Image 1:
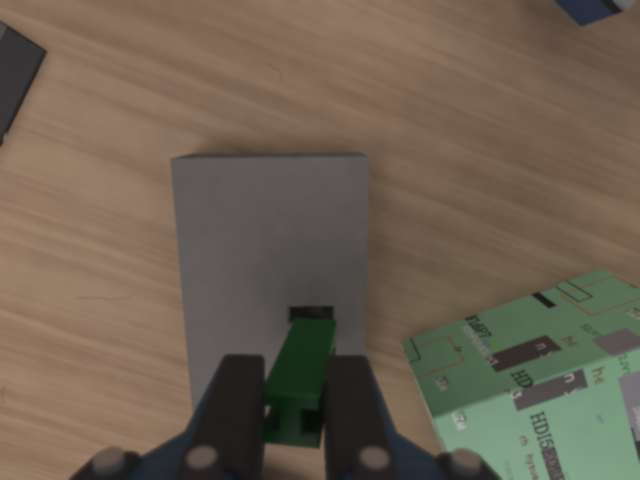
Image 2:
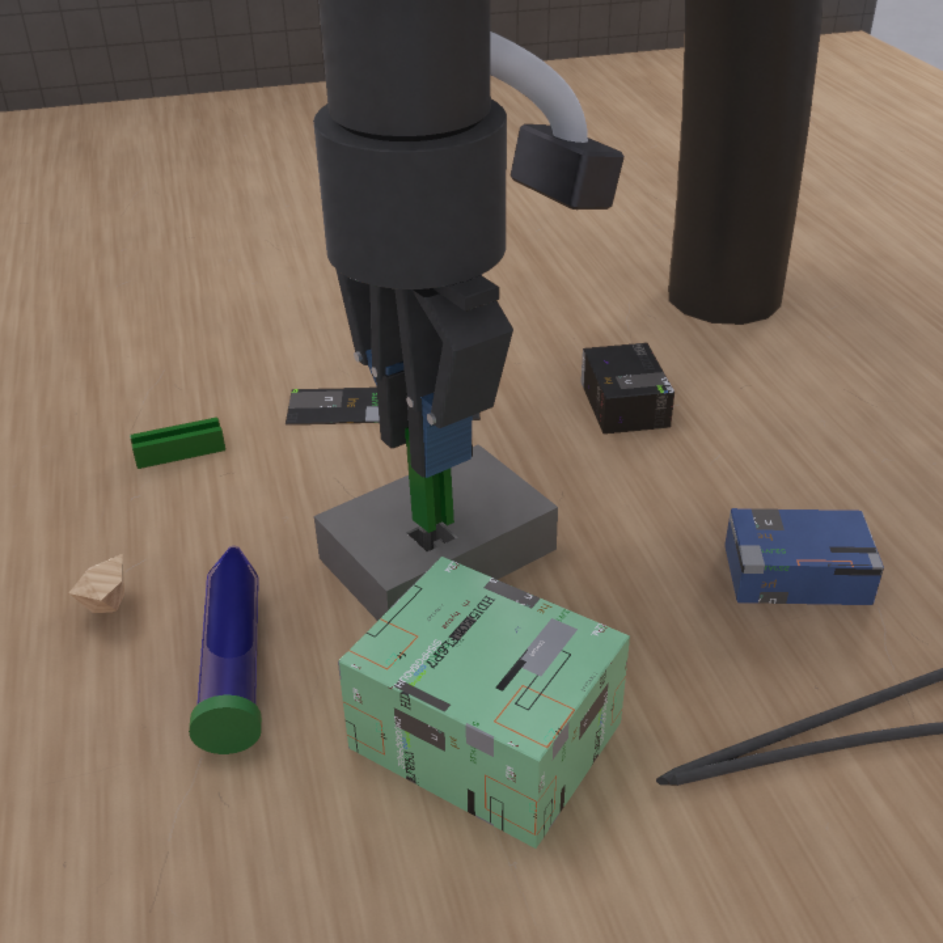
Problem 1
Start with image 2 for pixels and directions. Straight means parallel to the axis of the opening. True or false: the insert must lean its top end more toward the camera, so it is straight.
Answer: True

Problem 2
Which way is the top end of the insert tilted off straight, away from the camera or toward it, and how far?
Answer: Away from the camera, 9 degrees

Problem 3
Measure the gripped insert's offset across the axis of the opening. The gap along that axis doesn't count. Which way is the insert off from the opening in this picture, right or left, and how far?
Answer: Right, 1.0 mm

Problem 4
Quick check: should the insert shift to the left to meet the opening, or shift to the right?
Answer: It should shift to the left.

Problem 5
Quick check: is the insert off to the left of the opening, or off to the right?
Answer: It's off to the right.

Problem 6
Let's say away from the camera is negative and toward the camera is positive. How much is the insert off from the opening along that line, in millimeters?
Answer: +1.1 mm

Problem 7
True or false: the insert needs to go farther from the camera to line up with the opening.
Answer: True
